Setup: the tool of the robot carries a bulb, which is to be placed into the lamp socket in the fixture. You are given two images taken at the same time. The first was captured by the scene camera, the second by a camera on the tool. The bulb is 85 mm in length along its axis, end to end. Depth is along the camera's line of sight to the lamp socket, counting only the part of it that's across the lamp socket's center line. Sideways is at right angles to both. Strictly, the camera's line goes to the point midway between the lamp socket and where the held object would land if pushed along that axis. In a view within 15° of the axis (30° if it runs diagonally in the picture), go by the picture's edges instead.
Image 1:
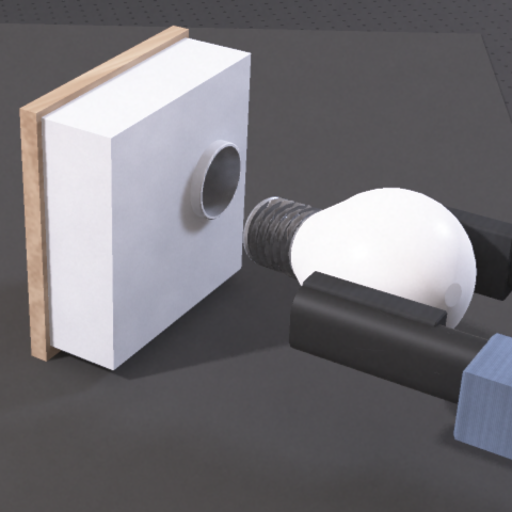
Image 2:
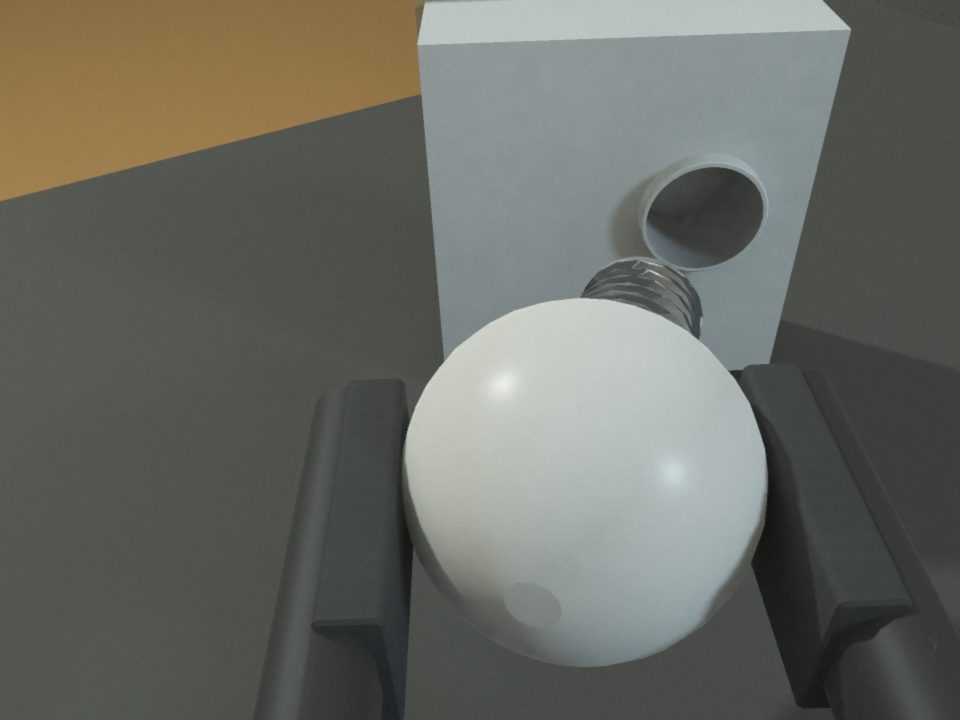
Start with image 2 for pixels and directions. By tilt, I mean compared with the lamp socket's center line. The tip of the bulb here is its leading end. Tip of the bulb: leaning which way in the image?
Right
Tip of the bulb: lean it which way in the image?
Left
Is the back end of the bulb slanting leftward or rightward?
It slants leftward.
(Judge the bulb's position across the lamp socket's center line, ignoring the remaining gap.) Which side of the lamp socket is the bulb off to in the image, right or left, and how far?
Left, 19 mm
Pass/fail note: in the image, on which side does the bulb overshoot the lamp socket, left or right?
Left
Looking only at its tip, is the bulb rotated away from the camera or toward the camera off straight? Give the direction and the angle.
Away from the camera, 16°
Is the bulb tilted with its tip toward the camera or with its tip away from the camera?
It's tilted 16° with its tip away from the camera.
